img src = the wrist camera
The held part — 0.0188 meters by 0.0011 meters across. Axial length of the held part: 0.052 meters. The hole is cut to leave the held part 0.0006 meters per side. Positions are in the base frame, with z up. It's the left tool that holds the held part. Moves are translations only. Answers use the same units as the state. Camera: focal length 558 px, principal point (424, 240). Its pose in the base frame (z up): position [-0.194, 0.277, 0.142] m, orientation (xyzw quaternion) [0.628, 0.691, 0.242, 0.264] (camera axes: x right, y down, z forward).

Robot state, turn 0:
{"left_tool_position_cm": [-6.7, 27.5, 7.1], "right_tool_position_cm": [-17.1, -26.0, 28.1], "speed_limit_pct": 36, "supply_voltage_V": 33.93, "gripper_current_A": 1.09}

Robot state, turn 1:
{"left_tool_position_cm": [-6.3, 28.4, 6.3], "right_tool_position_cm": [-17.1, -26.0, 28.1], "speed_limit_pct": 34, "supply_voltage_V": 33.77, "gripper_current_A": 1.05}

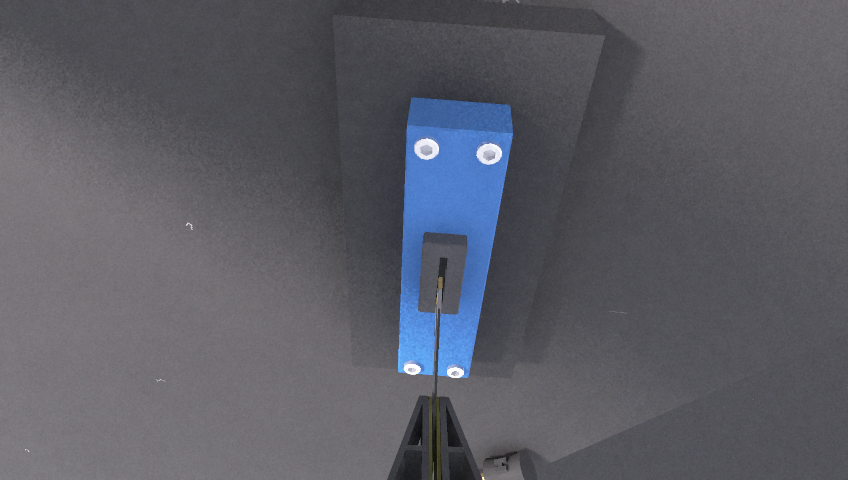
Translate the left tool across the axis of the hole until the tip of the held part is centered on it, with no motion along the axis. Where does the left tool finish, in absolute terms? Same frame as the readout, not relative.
[-6.1, 28.5, 6.3]
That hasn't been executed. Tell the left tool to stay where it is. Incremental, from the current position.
[0.0, 0.0, 0.0]
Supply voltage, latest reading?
33.77 V
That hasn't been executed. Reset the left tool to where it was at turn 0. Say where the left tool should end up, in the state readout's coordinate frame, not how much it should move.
[-6.7, 27.5, 7.1]
